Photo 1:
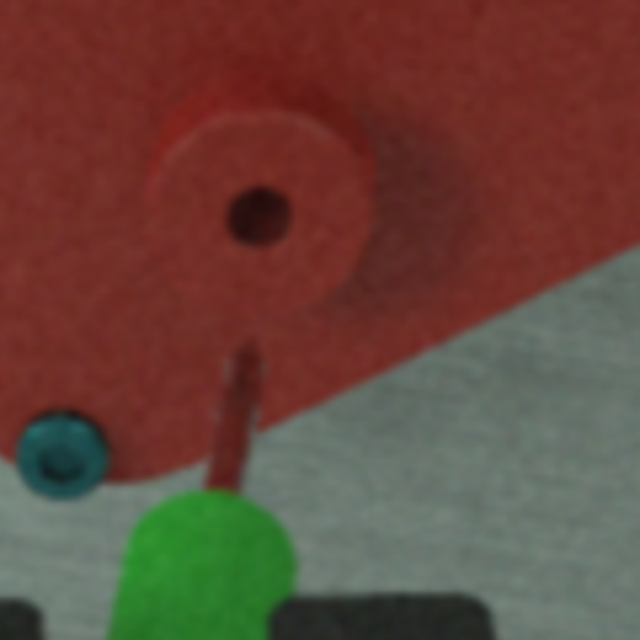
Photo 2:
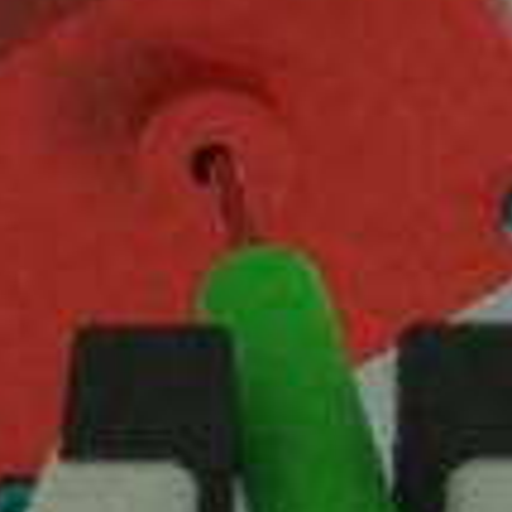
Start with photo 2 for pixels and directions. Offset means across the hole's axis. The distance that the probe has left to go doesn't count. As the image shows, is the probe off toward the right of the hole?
Yes
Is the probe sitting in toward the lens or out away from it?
in
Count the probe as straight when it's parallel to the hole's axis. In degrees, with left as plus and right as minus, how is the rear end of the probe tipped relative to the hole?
-4°
